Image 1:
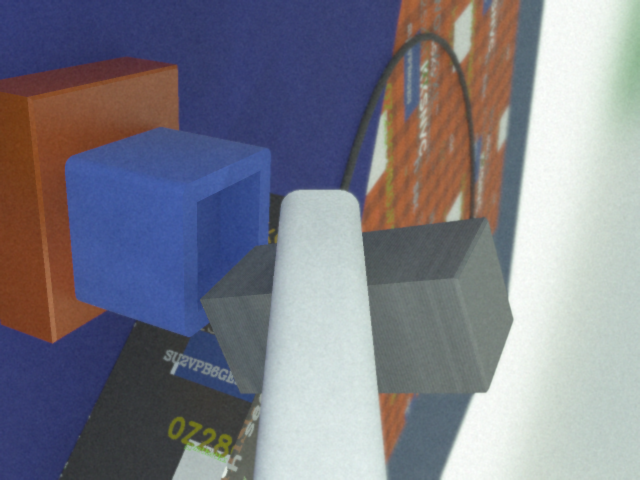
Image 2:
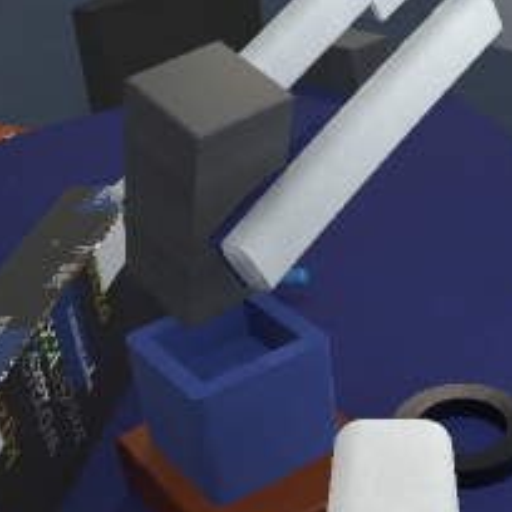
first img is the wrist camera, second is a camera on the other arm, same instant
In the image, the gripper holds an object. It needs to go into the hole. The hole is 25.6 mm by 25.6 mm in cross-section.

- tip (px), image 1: (246, 317)
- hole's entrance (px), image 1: (230, 238)
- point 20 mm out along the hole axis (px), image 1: (309, 259)
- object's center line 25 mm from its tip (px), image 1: (342, 311)
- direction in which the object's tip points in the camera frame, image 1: [-0.86, 0.11, 0.50]
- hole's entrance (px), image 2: (223, 336)
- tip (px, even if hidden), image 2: (197, 279)
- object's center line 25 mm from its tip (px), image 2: (201, 200)
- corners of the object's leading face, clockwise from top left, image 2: (129, 273), (205, 232), (266, 286), (189, 331)
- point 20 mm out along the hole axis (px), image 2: (210, 259)
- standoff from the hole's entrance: 7 mm
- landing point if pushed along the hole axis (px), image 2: (201, 303)
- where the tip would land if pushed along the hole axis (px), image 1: (220, 309)

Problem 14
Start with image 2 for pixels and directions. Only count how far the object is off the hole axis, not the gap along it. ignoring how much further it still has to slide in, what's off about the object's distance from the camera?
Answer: it's too far

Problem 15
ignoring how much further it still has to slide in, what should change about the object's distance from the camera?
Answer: make it closer

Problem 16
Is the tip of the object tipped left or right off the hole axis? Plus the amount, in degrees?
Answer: 9° left

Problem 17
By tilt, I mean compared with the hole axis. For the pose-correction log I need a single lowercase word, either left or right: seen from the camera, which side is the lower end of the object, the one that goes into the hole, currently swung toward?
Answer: left

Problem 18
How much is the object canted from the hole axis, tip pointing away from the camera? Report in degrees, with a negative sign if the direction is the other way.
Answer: +18

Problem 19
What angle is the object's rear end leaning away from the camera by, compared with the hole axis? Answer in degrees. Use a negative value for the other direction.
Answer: -18

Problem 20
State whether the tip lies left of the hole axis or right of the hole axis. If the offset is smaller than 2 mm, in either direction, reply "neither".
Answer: left

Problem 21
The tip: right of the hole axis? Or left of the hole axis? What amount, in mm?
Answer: 4 mm left

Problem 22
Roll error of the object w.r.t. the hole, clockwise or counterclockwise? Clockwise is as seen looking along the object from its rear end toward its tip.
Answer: counterclockwise

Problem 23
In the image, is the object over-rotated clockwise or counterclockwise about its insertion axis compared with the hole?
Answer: counterclockwise

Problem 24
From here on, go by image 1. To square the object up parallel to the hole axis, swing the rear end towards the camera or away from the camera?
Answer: away
